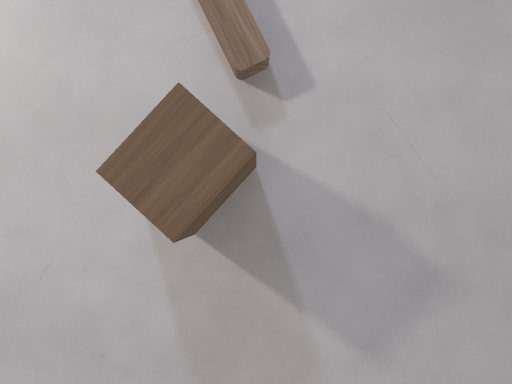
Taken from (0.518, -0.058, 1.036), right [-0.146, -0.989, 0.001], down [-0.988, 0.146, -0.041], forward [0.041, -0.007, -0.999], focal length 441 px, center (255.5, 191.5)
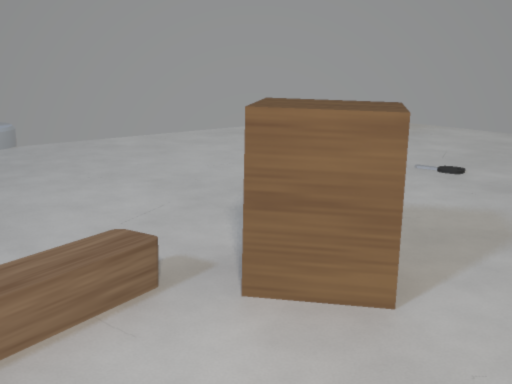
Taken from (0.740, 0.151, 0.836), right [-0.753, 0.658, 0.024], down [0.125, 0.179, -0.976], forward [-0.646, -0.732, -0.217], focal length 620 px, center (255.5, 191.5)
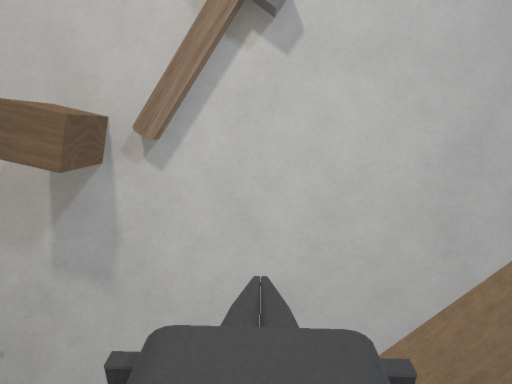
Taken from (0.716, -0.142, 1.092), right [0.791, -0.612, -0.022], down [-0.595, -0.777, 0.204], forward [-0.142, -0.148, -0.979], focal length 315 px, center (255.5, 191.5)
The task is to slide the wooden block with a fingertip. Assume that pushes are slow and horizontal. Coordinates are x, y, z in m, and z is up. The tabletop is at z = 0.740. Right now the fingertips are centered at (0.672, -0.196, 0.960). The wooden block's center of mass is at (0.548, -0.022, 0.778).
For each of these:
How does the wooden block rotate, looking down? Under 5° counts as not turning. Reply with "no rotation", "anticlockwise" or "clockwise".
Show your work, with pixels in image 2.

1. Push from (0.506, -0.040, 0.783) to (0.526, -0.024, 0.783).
Center of mass: (325, 194)
Path: (357, 168) to (356, 178)
Looking along the push, its line passes 0.013 m left of the center of mass.
Pushing on the left turns it clockwise.
Answer: clockwise
